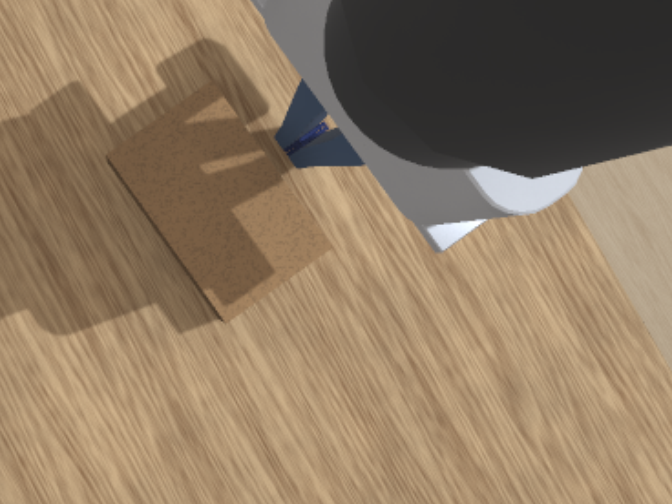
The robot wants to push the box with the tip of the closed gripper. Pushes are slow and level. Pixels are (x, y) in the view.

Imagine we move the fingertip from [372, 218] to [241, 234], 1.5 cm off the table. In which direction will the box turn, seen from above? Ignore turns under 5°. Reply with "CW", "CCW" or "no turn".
CW
